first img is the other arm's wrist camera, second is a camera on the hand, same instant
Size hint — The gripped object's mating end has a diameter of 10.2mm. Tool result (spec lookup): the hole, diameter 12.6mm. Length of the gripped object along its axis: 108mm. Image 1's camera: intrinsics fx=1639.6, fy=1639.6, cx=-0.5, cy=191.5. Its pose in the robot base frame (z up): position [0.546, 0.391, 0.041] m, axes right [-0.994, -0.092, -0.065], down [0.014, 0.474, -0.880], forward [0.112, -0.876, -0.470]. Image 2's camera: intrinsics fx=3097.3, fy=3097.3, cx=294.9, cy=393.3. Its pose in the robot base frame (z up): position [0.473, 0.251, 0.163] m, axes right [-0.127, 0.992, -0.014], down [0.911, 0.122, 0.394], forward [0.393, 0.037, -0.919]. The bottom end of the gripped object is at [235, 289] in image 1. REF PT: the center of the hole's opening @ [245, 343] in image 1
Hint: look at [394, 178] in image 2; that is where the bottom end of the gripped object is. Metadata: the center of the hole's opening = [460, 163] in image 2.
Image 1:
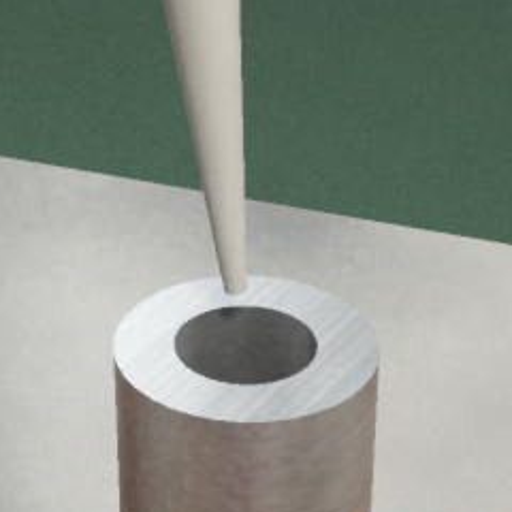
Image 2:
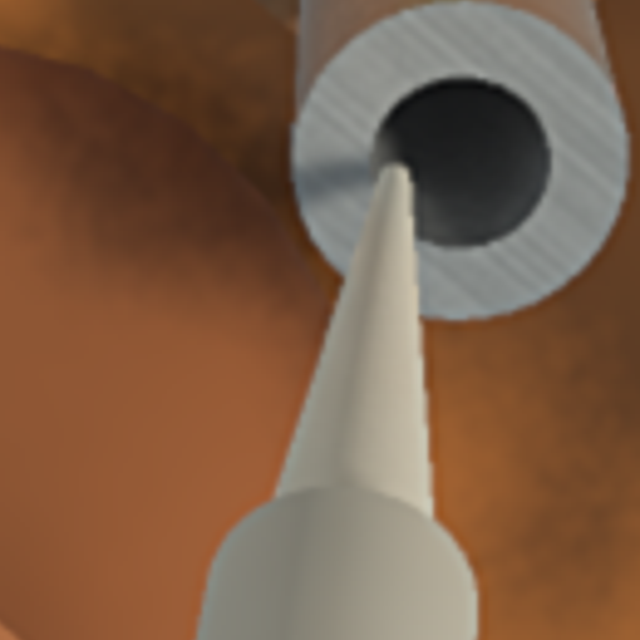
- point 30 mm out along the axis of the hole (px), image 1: [246, 27]
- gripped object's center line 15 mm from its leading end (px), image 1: [217, 136]
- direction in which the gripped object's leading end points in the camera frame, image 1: [0.16, 0.90, 0.41]
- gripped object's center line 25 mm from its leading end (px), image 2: [373, 349]
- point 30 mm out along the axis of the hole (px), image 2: [477, 326]
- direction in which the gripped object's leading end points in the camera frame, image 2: [0.08, -0.48, 0.87]
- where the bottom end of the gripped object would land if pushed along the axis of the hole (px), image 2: [394, 164]
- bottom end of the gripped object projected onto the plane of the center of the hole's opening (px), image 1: [235, 316]

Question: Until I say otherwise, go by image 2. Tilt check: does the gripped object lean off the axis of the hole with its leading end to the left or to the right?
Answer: right

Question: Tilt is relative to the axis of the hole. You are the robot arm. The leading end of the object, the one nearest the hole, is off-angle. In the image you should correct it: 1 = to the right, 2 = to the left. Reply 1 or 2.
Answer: 2

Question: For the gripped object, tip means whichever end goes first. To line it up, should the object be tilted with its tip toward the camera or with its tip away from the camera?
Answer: Tilt it 5° with its tip away from the camera.

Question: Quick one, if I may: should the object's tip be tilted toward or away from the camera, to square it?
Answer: Away

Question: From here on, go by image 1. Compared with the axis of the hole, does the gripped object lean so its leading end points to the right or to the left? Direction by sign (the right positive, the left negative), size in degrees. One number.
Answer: 6
